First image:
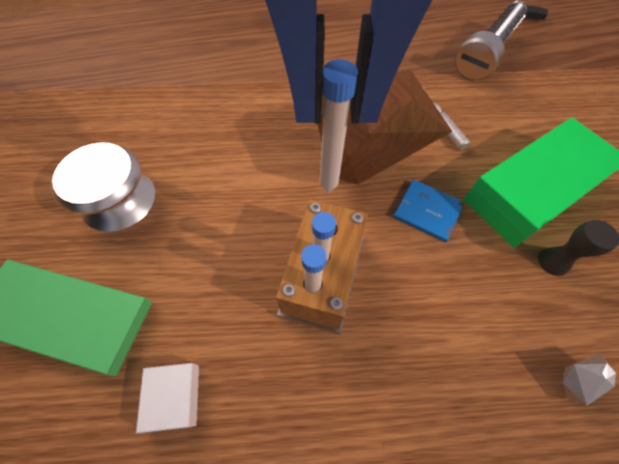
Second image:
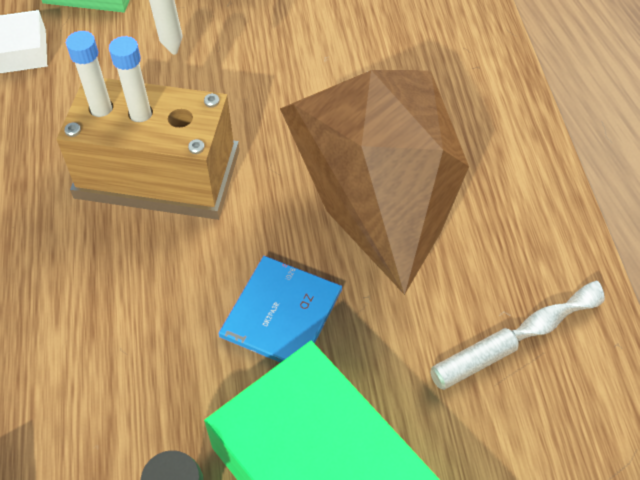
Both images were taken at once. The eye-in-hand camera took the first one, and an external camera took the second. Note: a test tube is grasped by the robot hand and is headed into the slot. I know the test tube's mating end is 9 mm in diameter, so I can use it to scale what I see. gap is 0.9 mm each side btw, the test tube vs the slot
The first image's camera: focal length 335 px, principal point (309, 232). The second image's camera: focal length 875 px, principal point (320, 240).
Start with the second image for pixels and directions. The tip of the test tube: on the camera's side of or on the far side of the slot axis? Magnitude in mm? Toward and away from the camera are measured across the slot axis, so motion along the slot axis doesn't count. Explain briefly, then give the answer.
The second image: bottom at (174, 52), slot at (180, 118)
The first image: bottom at (328, 190), slot at (328, 228)
Let g be the gap along the axis, d the offset away from the second image's camera, and s the offset to the right in the second image
s ≈ 2.9 mm
In the second image it looks 25.5 mm out along the axis: 0.67 g + 0.74 d = 25.5
In the first image it looks -2.6 mm across the axis (right is positive): -0.97 d - 0.26 s = -2.6
Solving: g = 36.0 mm, d = 1.9 mm
So: far side, 1.9 mm

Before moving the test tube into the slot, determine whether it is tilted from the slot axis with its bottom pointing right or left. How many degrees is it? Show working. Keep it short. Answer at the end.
Bottom at (174, 52)
20 mm back along its center line: (165, 13)
If it were straight, that would be at (167, 13)
The difference has a component of 1.9 px left
At about 2.69 px/mm, that's 1.9 / 2.69 = 0.7 mm
Its top leans asin(0.7 / 20) = 2° that way, so its bottom points right
So: right, 2°
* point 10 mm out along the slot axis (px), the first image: (329, 220)
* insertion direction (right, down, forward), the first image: [0.00, 0.46, 0.89]
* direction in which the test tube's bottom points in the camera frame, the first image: [0.00, 0.43, 0.90]
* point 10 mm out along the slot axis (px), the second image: (176, 102)
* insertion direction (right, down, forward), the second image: [0.00, 0.55, 0.83]
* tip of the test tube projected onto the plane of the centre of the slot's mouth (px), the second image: (186, 113)
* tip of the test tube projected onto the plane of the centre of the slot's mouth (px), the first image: (325, 224)
